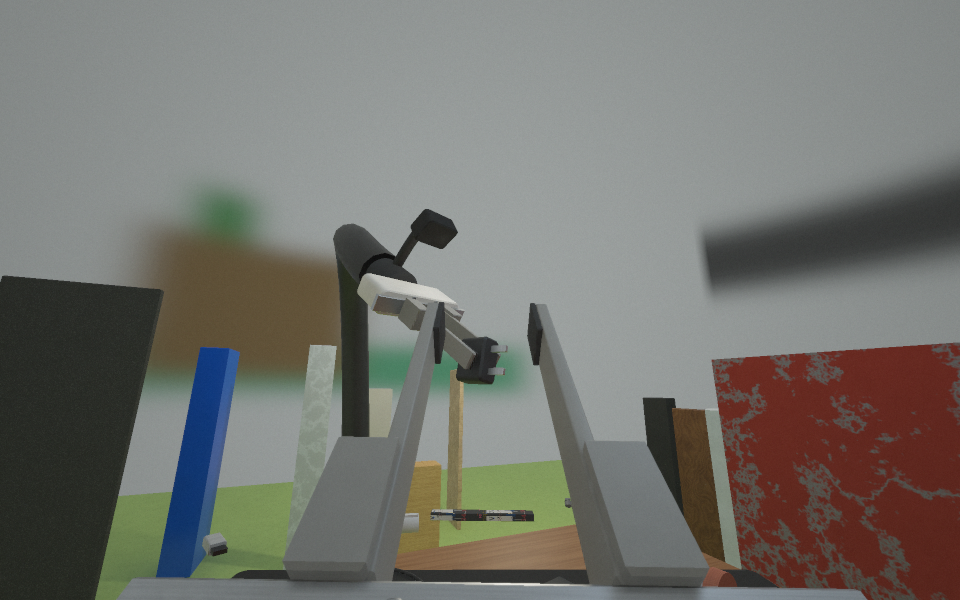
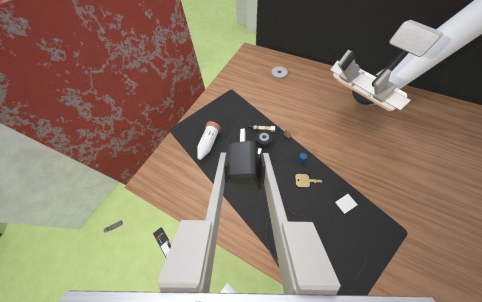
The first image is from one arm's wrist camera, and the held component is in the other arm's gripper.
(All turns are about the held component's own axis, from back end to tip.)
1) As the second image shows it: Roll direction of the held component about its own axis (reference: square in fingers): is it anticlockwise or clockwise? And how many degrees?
anticlockwise, 13 degrees
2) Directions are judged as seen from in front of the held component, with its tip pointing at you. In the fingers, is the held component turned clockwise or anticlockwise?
clockwise
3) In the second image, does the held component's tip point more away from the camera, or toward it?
away
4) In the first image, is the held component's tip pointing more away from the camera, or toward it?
toward
